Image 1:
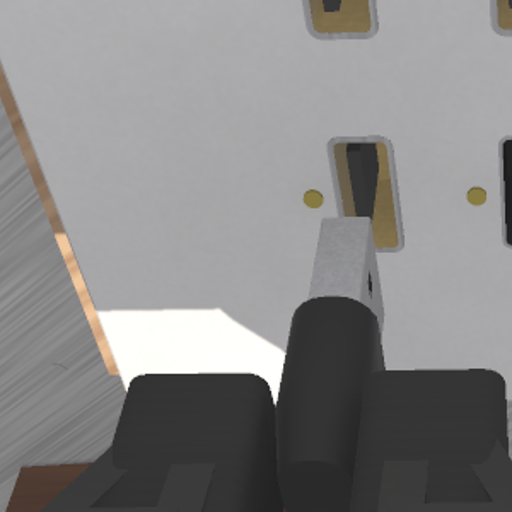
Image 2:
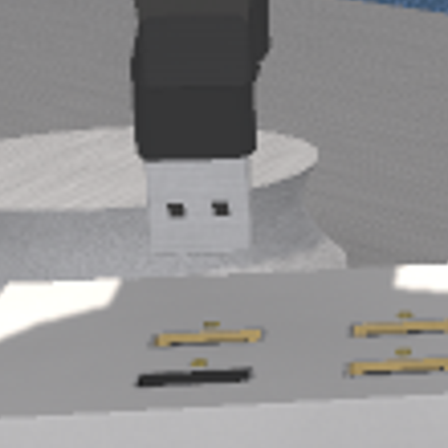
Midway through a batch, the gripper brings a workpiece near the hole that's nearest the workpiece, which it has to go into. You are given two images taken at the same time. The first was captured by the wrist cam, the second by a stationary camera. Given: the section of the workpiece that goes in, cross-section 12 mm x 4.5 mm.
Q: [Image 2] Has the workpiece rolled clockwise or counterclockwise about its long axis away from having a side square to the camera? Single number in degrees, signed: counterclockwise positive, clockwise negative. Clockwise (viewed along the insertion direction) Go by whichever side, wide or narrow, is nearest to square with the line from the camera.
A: -6

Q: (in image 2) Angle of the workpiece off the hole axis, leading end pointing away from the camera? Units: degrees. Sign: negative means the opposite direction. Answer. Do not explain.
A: 0
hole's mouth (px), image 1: (367, 197)
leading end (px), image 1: (354, 267)
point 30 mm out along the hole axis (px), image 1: (338, 409)
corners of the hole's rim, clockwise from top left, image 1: (332, 142), (386, 141), (399, 247), (349, 248)
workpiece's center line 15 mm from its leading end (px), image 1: (339, 377)
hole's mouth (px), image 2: (207, 338)
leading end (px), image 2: (203, 250)
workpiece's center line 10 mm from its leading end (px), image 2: (198, 170)
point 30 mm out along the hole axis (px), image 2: (193, 99)
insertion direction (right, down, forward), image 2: [0.01, 0.98, 0.19]
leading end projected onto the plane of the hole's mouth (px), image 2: (208, 337)
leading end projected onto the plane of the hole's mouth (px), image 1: (364, 196)

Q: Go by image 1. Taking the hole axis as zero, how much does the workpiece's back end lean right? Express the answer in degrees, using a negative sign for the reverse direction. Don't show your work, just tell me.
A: 0

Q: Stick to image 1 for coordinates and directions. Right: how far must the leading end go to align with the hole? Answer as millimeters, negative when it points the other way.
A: +0.3
